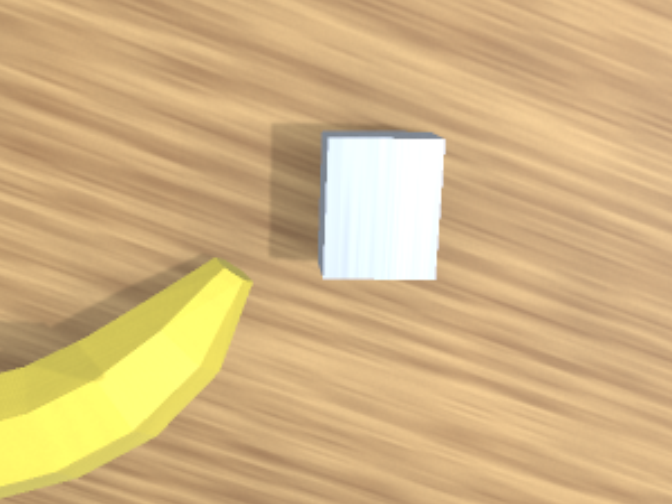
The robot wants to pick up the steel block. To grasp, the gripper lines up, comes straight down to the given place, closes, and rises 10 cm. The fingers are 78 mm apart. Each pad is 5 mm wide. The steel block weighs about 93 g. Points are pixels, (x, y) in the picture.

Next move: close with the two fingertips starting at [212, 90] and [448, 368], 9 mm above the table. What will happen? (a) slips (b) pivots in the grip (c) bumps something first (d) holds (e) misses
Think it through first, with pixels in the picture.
Way in: clear.
The fingers overlap it by 9 mm from their tips.
They meet a corner or a slope.
That's too steep for friction to hold.
Answer: a
